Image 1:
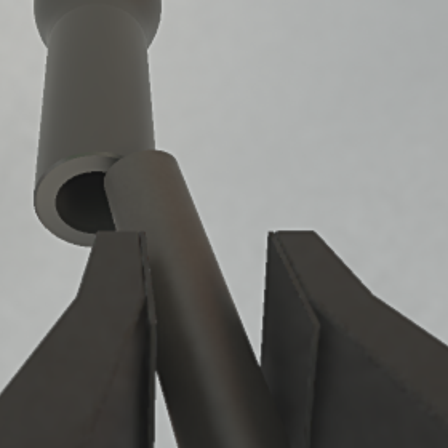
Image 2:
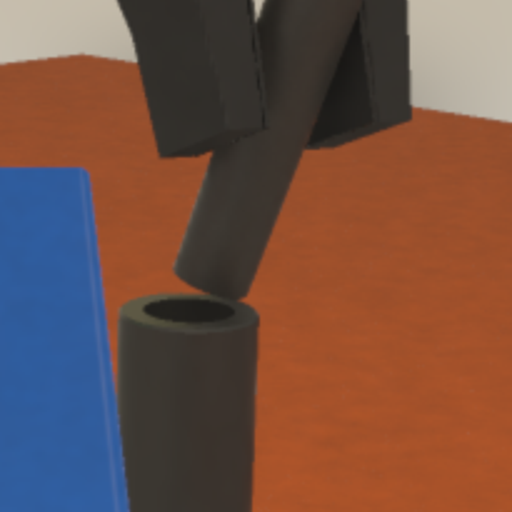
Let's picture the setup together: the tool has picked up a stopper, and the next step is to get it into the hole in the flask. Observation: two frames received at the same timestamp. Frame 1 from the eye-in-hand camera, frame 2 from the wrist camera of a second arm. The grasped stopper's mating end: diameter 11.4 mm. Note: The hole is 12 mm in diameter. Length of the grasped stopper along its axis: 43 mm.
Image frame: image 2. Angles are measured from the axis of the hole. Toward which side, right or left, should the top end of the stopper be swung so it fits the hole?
left
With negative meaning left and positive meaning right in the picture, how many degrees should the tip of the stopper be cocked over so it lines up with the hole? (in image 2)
17.1°
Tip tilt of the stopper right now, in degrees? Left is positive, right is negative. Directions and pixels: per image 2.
+17.1°
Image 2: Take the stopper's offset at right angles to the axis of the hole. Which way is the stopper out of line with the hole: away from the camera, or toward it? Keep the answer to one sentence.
It is out of line away from the camera.
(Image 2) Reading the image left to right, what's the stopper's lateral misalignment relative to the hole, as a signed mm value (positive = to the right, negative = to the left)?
+2.8 mm
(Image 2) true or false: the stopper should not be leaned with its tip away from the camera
true
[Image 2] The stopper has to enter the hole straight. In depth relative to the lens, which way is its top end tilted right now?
Toward the lens
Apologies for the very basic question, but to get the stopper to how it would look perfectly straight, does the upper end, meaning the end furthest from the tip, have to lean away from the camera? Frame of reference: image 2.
Yes
